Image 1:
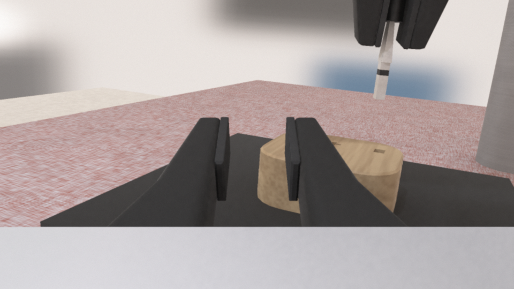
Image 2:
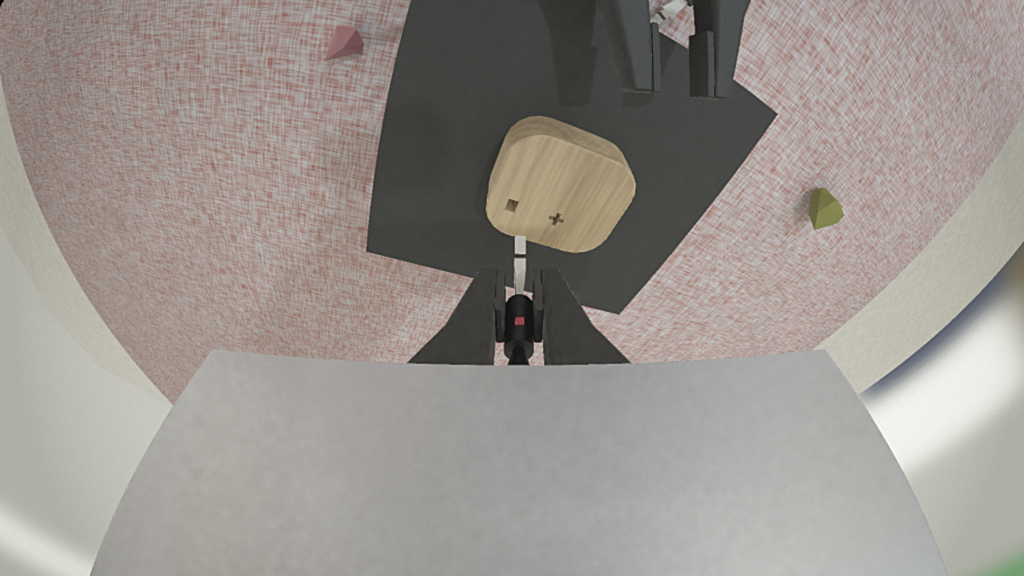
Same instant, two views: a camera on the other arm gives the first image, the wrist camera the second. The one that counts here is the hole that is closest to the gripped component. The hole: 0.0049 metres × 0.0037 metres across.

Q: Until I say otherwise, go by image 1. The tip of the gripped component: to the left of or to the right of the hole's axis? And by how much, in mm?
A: 2.9 mm left
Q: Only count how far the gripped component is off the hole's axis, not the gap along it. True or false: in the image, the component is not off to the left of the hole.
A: False
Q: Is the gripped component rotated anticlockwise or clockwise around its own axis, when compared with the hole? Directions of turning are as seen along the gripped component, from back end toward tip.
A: Anticlockwise
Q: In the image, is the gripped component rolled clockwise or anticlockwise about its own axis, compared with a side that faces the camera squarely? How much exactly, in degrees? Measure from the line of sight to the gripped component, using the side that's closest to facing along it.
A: Can't tell exactly from this view: somewhere between 14.0° clockwise and 22.0° anticlockwise. A closer look or another angle would help.
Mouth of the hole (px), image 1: (379, 151)
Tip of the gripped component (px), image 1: (378, 98)
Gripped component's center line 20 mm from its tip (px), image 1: (387, 39)
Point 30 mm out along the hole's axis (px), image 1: (392, 66)
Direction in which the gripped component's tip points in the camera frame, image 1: [-0.08, 0.96, 0.26]
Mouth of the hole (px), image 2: (511, 205)
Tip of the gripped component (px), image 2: (520, 240)
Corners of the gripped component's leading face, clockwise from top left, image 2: (515, 235), (525, 235), (524, 246), (515, 245)
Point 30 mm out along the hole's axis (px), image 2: (510, 265)
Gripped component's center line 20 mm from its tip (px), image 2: (519, 289)
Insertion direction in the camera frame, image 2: [0.00, -0.75, 0.66]
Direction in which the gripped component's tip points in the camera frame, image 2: [0.01, -0.76, 0.65]
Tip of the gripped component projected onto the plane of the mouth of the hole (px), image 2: (520, 206)
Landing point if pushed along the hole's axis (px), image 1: (371, 150)
